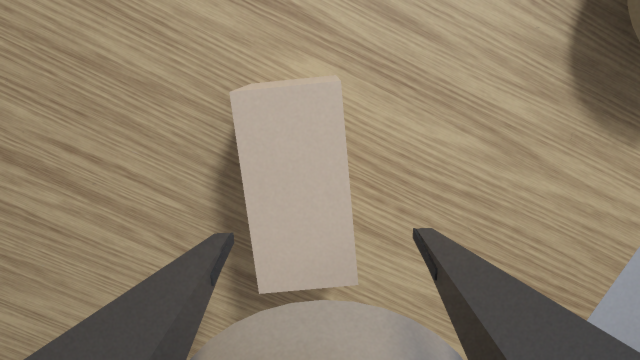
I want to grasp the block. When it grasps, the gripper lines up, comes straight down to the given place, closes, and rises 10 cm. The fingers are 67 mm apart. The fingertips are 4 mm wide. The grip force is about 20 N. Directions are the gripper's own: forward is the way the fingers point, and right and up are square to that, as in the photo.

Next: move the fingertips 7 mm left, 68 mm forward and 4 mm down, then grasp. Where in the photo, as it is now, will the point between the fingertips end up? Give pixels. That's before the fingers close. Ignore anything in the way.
[308, 194]

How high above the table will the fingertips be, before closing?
14 mm

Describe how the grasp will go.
It's held firmly, and lifts cleanly.

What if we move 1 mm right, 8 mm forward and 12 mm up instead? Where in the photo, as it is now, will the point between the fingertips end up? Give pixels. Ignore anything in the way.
[323, 198]

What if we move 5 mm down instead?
[323, 247]

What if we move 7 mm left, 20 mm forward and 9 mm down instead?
[307, 238]

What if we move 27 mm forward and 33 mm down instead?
[324, 281]

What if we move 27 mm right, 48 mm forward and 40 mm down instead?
[378, 273]

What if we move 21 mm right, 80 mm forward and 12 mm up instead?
[361, 158]

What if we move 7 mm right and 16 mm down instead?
[342, 273]

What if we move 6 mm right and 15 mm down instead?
[338, 272]
